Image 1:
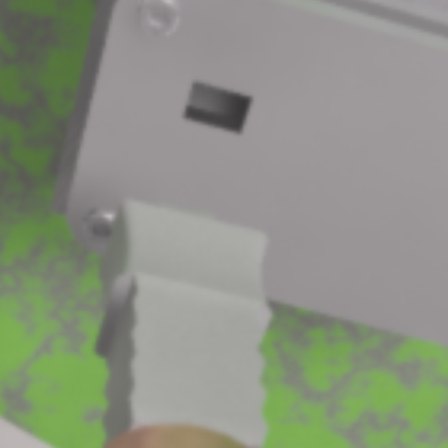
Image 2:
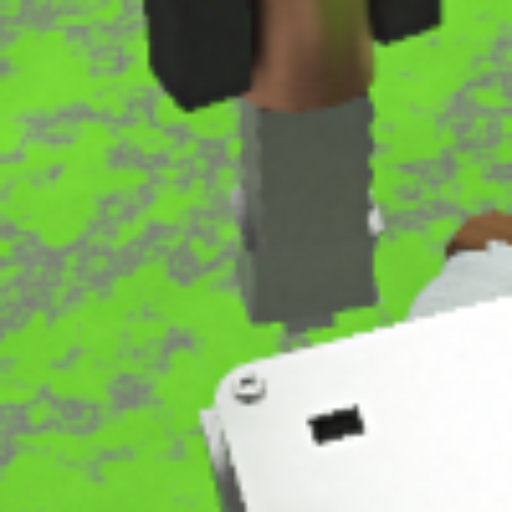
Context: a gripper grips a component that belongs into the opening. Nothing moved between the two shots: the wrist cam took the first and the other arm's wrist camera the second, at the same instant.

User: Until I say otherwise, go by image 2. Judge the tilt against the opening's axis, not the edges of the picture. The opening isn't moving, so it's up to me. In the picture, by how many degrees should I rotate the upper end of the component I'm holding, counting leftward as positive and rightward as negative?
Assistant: 5°
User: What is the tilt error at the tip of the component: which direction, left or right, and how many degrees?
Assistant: Left, 5°
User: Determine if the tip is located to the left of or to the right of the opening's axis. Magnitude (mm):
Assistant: left, 2.3 mm
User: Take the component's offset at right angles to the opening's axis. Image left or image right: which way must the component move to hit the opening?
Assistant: Image right
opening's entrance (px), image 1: (217, 108)
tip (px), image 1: (181, 221)
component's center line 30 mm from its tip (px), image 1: (181, 393)
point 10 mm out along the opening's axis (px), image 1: (213, 149)
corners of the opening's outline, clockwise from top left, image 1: (194, 81), (252, 97), (240, 133), (183, 117)
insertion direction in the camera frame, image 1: [0.07, -0.74, 0.67]
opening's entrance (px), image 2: (336, 425)
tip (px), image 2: (307, 319)
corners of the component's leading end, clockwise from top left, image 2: (278, 311), (328, 303), (336, 327), (285, 336)
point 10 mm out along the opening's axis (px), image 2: (331, 380)
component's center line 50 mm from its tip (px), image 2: (303, 18)
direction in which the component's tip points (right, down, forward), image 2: [-0.01, 0.71, 0.70]
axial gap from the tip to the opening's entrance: 24.9 mm
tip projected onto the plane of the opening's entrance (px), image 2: (322, 436)
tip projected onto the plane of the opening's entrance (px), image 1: (195, 111)
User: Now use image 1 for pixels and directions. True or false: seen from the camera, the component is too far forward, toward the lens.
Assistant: False
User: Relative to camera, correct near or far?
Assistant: Near
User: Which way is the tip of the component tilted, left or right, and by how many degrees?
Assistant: Left, 4 degrees
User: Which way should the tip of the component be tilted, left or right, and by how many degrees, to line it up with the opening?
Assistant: Right, 4 degrees
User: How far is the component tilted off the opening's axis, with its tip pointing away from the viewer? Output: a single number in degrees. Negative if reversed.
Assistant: -2
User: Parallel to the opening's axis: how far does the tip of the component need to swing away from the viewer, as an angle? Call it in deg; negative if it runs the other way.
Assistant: 2
